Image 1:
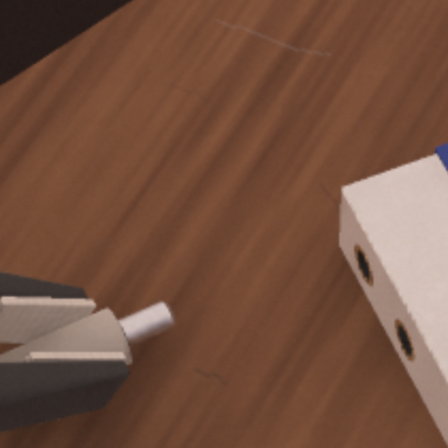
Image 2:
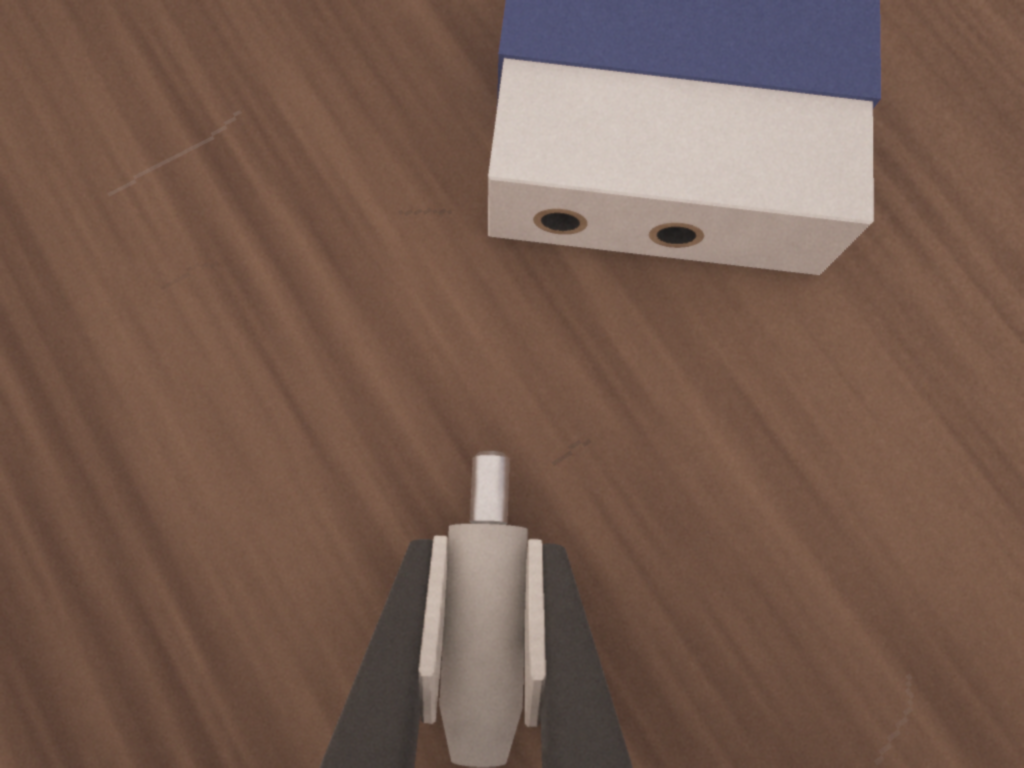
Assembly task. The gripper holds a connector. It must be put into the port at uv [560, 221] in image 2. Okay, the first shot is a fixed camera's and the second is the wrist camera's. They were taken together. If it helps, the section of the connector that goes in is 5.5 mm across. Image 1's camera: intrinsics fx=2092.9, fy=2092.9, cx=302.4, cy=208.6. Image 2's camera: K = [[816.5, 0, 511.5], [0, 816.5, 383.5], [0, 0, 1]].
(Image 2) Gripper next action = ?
Swing the connector's rear end 4 degrees left, pivoting on its tip. Shift the connector 6 mm right and 3 mm to the near side. Then slide it straight in.
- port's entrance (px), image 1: [363, 265]
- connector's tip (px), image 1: [171, 312]
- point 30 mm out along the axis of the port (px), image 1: [219, 317]
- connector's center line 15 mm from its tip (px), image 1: [99, 344]
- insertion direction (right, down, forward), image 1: [0.92, -0.33, 0.24]
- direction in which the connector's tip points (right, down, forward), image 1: [0.88, -0.38, 0.28]
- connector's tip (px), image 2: [491, 453]
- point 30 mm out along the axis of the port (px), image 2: [540, 405]
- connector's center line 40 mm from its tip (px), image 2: [479, 744]
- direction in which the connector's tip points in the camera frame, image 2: [0.03, -0.96, 0.27]
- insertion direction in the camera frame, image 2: [0.11, -0.96, 0.27]
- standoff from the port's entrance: 38 mm
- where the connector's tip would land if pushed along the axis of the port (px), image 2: [519, 225]
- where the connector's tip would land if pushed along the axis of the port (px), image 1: [349, 247]
